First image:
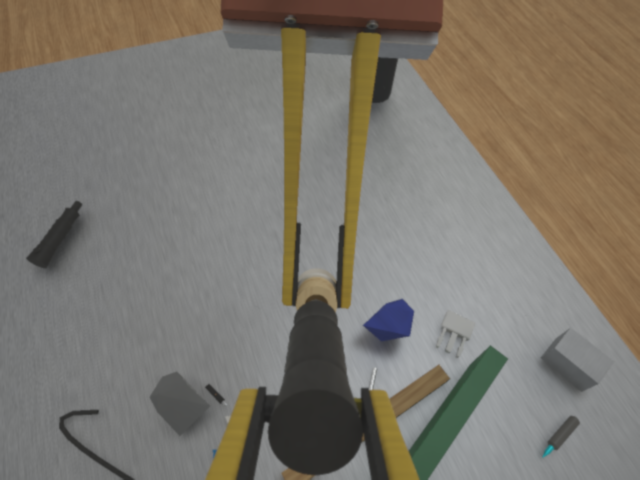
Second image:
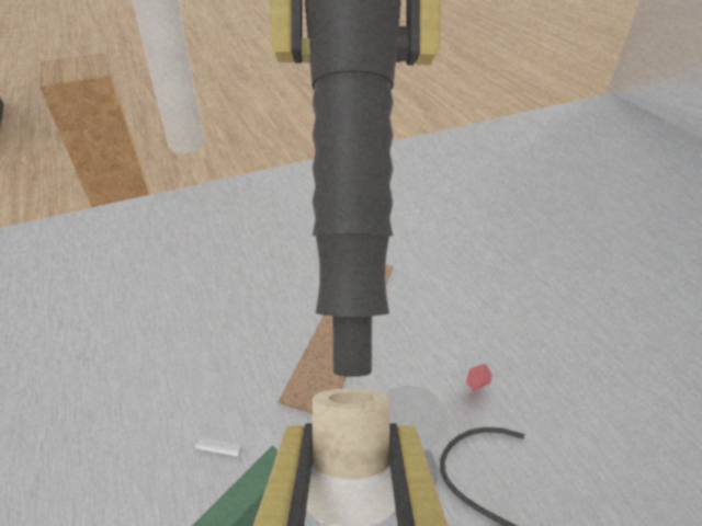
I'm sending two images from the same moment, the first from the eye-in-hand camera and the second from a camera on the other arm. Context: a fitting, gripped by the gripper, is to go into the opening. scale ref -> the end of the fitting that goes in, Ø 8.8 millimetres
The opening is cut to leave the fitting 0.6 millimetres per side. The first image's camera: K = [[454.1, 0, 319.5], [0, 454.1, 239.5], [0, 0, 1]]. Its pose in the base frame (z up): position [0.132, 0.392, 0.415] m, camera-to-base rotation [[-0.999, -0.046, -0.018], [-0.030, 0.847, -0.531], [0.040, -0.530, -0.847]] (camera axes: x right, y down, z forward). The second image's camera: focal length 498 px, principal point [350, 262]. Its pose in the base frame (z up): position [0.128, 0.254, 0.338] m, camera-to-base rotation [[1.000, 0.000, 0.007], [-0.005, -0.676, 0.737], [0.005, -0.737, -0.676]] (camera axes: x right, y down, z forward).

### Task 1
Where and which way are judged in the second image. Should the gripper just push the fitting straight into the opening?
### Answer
Yes. It's lined up and straight, so slide it straight in.
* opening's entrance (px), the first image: [316, 305]
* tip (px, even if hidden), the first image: [315, 309]
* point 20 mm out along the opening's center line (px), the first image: [316, 323]
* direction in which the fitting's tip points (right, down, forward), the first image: [-0.01, -0.19, 0.98]
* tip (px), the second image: [352, 372]
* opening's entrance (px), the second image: [351, 397]
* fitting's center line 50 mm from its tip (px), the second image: [352, 148]
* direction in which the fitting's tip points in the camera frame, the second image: [0.00, 1.00, -0.01]
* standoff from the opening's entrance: 5.6 mm
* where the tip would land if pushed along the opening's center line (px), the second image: [352, 398]
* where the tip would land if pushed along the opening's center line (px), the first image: [315, 305]
